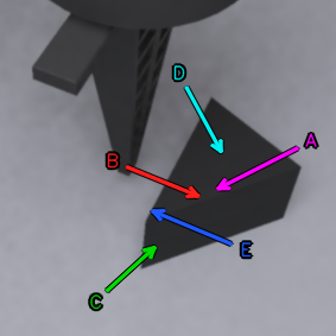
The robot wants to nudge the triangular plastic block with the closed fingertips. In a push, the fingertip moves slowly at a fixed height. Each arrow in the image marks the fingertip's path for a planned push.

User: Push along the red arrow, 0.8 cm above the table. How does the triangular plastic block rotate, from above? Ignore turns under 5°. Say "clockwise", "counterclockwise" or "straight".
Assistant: straight

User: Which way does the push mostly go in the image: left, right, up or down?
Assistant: right

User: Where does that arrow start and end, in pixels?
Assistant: From [127, 167] to [197, 195]
